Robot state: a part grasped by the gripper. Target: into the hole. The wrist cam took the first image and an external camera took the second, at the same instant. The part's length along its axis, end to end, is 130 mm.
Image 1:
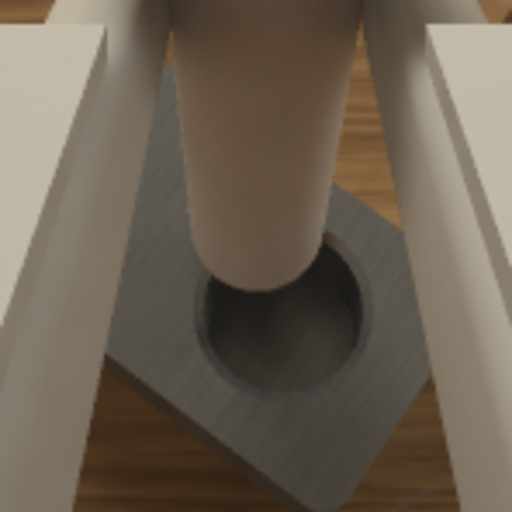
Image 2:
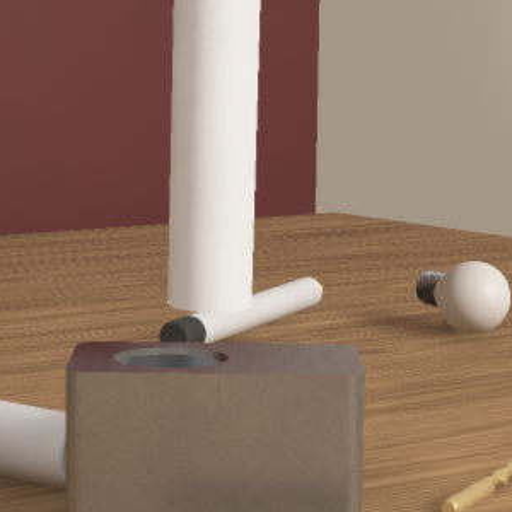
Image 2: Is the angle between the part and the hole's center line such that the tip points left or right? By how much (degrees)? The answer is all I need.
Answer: Left, 1°
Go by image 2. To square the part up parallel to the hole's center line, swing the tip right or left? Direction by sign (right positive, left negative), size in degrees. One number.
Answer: +1
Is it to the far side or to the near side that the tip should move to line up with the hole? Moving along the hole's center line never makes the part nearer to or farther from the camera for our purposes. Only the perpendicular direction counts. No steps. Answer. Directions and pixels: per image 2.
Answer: Far side
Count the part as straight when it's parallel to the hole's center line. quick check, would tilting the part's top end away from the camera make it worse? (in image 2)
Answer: no
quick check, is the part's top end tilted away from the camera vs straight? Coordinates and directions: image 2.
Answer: no
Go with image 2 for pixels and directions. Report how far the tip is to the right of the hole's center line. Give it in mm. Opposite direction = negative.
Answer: +8
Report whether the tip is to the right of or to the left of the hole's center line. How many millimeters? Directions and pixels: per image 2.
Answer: Right, 8 mm
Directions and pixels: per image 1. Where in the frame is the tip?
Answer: (257, 224)
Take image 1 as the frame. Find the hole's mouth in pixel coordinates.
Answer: (283, 308)
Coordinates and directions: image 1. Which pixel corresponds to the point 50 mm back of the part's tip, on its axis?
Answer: (261, 106)
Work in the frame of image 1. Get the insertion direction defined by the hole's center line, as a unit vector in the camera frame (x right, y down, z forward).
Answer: [0.00, 0.41, 0.91]
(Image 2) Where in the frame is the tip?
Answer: (209, 304)
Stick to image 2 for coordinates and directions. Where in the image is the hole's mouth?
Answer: (170, 357)
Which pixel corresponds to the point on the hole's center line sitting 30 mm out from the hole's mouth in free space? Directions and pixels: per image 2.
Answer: (172, 213)
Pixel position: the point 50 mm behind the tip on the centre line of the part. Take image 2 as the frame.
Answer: (215, 57)
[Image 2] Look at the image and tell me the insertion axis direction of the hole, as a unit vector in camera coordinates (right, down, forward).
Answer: [-0.01, 0.99, 0.15]
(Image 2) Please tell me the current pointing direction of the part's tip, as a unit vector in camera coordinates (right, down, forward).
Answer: [-0.02, 0.98, 0.19]
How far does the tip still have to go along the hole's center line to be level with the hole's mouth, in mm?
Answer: 12 mm
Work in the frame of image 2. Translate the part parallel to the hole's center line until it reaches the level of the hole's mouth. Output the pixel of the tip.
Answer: (208, 362)
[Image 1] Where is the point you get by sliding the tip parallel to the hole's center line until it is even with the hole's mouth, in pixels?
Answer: (257, 242)
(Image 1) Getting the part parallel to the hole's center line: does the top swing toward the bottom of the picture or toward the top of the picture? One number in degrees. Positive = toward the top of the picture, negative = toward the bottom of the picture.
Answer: -2
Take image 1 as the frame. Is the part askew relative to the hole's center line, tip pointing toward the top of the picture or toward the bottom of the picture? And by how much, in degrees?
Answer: Down, 2°
